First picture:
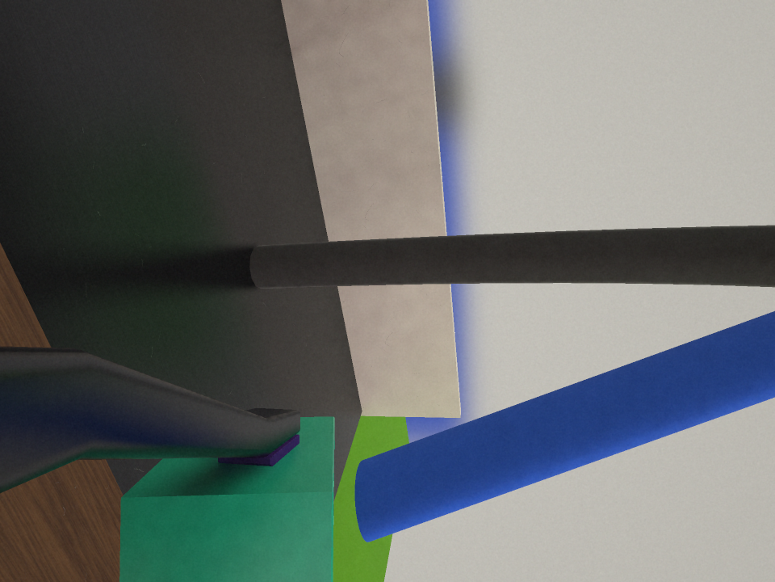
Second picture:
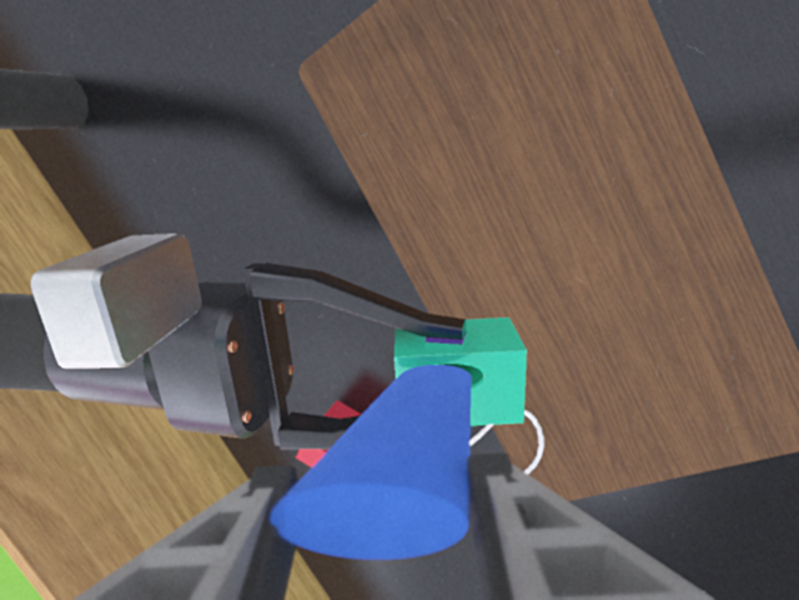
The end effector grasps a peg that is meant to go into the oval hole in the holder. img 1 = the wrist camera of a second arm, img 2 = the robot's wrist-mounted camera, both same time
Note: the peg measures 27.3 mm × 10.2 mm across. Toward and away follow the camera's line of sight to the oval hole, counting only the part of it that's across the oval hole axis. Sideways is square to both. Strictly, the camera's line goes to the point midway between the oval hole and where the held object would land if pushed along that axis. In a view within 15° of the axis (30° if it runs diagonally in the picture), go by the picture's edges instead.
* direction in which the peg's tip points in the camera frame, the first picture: [-0.94, 0.35, 0.03]
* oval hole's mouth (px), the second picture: (446, 378)

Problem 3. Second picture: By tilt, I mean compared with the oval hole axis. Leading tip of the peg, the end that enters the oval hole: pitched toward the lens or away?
Away

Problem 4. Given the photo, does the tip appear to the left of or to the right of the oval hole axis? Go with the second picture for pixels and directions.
left

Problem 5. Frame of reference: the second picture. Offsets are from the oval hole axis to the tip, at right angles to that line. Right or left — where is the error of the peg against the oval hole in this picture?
Left

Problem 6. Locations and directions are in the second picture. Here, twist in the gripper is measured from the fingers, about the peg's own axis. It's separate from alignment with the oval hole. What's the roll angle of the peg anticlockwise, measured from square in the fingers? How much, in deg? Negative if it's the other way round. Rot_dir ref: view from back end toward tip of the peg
-1

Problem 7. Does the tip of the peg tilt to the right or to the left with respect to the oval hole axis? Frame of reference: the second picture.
right

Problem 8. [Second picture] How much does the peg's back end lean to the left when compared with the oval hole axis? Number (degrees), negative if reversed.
+5
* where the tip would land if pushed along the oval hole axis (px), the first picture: (333, 497)
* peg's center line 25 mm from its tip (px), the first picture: (492, 451)
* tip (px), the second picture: (434, 378)

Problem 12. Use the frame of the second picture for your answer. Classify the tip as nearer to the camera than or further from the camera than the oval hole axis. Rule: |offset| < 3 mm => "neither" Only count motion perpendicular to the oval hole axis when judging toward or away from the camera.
nearer
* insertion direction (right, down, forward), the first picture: [-0.99, -0.01, -0.10]
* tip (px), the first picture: (366, 496)
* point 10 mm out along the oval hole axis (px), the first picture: (384, 504)
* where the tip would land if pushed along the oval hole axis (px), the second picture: (433, 370)
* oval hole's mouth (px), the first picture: (333, 506)
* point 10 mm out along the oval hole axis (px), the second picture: (448, 392)
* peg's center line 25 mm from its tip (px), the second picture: (428, 391)
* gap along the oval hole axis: 6.0 mm
